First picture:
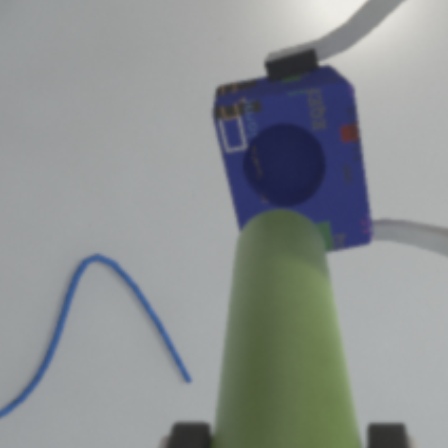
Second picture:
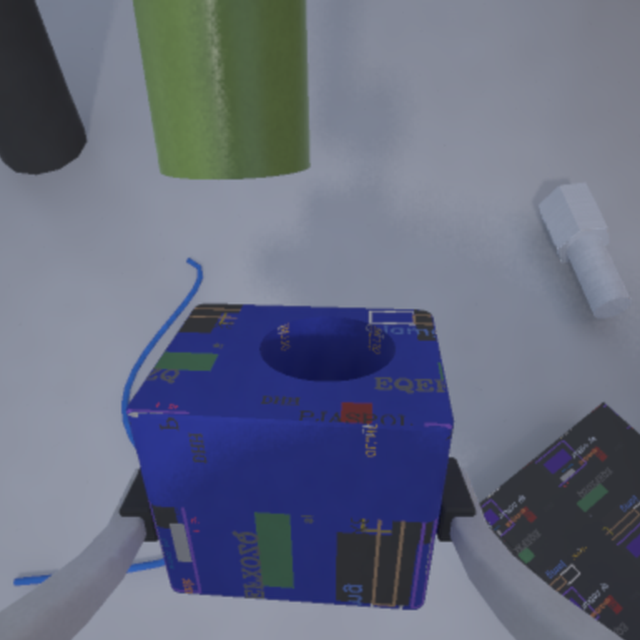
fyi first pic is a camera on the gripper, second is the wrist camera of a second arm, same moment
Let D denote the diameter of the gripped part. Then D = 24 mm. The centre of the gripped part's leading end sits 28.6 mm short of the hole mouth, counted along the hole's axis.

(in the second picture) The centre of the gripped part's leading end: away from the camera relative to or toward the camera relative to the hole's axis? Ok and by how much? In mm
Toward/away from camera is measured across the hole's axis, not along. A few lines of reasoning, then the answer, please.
The second picture: tip at [236, 167], hole at [327, 345]
The first picture: tip at [280, 253], hole at [284, 166]
Let g be the gap along the axis, d the offset away from the second picture's camera, and s the offset to the right in the second picture
s ≈ -14.1 mm
In the second picture it looks 28.6 mm out along the axis: 0.88 g + 0.47 d + 0.04 s = 28.6
In the first picture it looks -7.3 mm across the axis (right is positive): -1.0 d - 0.08 s = -7.3
Solving: g = 28.6 mm, d = 8.4 mm
Answer: Away, 8.4 mm
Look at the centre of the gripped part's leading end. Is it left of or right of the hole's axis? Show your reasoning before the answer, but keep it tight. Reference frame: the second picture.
Tip at [236, 167], hole at [327, 345]
Gap along the axis ≈ 28.6 mm
Pushed straight in, it lands at [250, 328]
Its miss has a component of 76.2 px left
Scale that way ≈ 5.41 px/mm
Offset = 76.2 / 5.41 = 14.1 mm
Answer: Left
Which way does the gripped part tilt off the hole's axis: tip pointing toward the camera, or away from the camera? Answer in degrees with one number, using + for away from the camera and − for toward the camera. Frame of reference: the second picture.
-3
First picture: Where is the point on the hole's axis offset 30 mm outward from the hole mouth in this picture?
[292, 194]
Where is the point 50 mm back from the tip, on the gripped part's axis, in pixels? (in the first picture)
[283, 344]
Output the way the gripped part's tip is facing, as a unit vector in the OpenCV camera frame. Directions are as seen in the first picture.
[-0.07, -0.51, 0.86]
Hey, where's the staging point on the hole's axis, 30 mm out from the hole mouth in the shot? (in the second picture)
[327, 166]
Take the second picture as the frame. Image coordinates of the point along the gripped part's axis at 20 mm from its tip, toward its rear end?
[222, 15]
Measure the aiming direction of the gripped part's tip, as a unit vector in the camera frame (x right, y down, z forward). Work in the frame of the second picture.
[0.02, 0.86, 0.51]
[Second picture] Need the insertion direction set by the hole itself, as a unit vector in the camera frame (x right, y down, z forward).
[0.01, 0.83, 0.56]
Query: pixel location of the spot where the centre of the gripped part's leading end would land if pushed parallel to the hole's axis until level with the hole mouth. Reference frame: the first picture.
[274, 220]
